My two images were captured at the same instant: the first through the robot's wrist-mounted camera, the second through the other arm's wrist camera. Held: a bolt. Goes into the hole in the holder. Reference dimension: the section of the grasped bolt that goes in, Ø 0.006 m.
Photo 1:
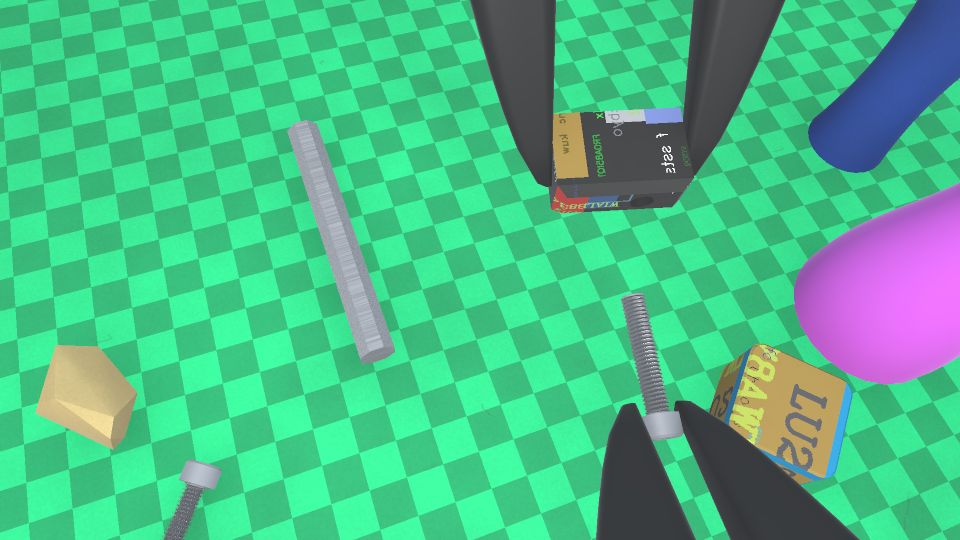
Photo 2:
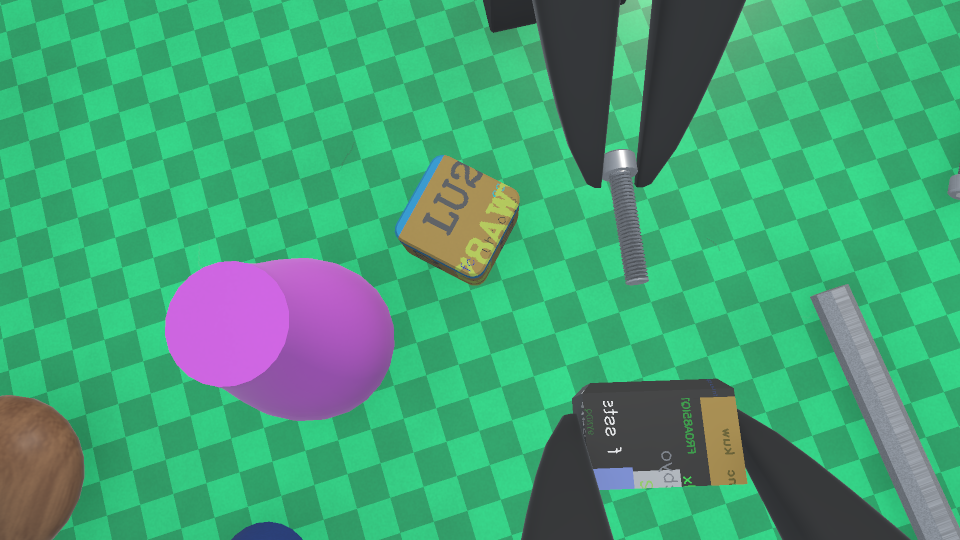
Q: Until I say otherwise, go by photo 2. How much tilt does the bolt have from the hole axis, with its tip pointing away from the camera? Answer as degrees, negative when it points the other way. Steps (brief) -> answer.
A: Tip at (637, 282)
30 mm back along its center line: (619, 171)
If it were straight, that would be at (625, 171)
The difference has a component of 1.4 px closer to the camera
At about 1.54 px/mm, that's 1.4 / 1.54 = 0.9 mm
Its rear end leans asin(0.9 / 30) = 2° that way, so its tip points farther from the camera
So: 2
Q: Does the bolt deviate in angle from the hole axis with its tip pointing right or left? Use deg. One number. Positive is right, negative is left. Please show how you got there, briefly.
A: Tip at (637, 282)
30 mm back along its center line: (619, 171)
If it were straight, that would be at (625, 171)
The difference has a component of 6.1 px left
At about 3.94 px/mm, that's 6.1 / 3.94 = 1.5 mm
Its rear end leans asin(1.5 / 30) = 3° that way, so its tip points right
So: 3
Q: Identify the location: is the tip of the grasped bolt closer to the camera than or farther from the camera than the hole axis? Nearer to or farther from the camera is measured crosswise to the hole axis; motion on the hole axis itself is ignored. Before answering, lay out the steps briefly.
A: Photo 2: tip at (637, 282), hole at (625, 383)
Photo 1: tip at (632, 296), hole at (641, 201)
Let g be the gap along the axis, d the offset away from photo 2's camera, and s the offset to the right in photo 2
s ≈ 5.2 mm
In photo 2 it looks 24.5 mm out along the axis: 1.0 g - 0.09 d = 24.5
In photo 1 it looks -5.9 mm across the axis (right is positive): -0.55 d - 0.84 s = -5.9
Solving: g = 24.8 mm, d = 2.8 mm
So: farther
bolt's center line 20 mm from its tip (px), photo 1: (650, 376)
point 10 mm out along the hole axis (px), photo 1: (647, 237)
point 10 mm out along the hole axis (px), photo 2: (621, 341)
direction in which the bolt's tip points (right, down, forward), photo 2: [0.09, 0.96, -0.26]
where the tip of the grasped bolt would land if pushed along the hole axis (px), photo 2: (648, 383)
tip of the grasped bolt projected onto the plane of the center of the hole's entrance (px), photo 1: (618, 205)
